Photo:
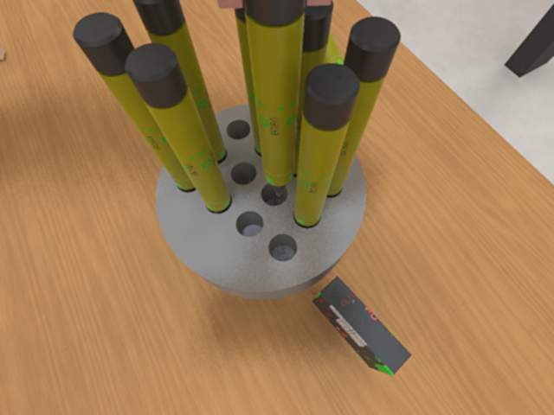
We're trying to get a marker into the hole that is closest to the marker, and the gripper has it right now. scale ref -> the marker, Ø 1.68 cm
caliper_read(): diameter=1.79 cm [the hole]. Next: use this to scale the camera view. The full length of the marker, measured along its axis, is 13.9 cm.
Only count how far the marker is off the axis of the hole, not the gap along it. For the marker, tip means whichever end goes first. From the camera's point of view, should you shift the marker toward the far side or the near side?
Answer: The far side

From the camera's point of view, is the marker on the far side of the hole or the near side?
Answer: The near side

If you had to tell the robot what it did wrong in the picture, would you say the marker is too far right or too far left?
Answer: I'd say it's too far right.

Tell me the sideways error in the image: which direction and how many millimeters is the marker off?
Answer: Right, 3.1 mm

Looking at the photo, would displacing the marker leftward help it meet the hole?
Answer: Yes
